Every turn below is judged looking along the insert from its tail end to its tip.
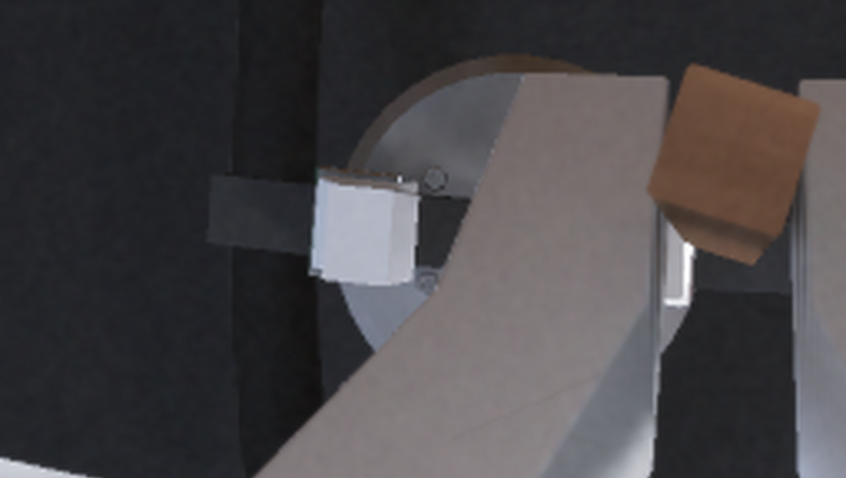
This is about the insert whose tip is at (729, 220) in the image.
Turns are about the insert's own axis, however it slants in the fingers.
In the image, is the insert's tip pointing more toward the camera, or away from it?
Away

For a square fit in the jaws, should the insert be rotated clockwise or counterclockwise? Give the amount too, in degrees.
Counterclockwise, 16.7°

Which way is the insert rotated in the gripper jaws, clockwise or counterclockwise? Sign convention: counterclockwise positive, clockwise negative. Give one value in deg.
-16.7
